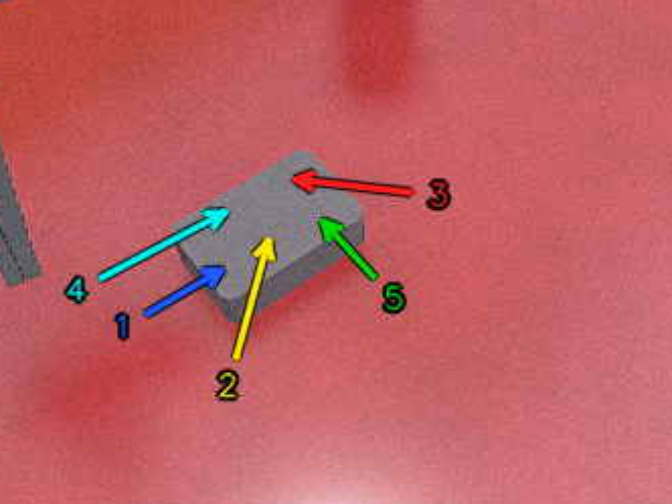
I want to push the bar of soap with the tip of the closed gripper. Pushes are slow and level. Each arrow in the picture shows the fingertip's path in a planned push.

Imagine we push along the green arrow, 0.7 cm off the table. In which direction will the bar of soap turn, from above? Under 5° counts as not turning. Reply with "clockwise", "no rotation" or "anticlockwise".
anticlockwise
